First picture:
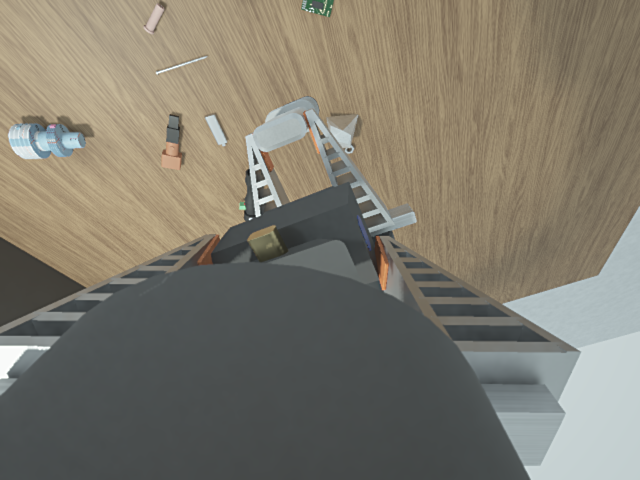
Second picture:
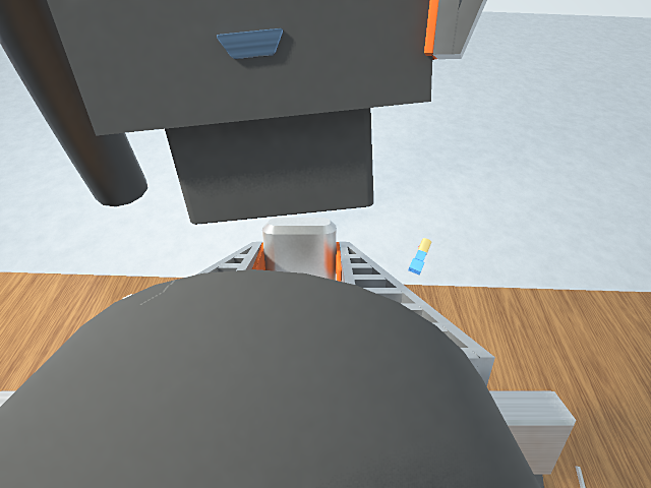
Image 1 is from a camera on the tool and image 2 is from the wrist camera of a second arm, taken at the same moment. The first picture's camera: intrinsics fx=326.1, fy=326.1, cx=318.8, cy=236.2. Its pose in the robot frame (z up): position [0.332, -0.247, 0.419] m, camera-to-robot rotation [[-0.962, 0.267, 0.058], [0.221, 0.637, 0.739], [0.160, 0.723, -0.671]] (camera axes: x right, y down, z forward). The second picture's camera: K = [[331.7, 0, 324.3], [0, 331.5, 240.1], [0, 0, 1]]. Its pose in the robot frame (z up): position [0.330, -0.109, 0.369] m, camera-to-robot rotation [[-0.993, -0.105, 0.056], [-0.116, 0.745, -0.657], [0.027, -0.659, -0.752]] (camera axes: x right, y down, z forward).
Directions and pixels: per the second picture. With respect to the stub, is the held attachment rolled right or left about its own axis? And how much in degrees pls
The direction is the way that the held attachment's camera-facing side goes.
3° right
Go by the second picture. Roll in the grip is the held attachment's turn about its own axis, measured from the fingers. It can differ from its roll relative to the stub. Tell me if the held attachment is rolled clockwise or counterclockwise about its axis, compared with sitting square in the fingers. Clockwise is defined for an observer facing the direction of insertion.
Counterclockwise
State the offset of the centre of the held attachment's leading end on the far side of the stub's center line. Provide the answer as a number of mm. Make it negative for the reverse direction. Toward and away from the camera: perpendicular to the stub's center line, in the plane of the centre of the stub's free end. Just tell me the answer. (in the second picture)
-33.2
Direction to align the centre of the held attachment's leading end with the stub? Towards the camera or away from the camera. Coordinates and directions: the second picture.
Away
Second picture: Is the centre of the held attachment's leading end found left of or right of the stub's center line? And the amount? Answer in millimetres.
3.0 mm left
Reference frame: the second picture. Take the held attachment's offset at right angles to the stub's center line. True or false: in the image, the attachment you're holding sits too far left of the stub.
True
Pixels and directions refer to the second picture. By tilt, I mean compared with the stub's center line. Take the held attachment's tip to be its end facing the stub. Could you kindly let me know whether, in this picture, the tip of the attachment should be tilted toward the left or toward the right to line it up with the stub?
The tip should be tilted toward the left.
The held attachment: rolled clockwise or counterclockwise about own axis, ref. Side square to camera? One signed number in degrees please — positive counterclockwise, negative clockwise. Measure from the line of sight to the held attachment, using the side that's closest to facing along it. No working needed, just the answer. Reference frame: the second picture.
-6
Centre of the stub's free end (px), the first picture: (279, 133)
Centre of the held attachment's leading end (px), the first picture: (307, 220)
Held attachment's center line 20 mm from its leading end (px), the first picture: (300, 243)
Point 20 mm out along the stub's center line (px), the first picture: (271, 140)
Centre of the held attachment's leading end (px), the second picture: (285, 199)
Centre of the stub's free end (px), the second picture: (299, 221)
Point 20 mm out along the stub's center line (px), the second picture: (297, 154)
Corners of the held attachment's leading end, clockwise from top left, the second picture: (217, 193), (359, 179), (375, 206), (188, 225)
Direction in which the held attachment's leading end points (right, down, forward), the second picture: [0.09, 0.91, 0.41]
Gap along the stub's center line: 17.3 mm
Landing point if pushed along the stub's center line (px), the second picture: (289, 277)
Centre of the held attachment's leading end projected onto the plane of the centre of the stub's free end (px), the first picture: (309, 205)
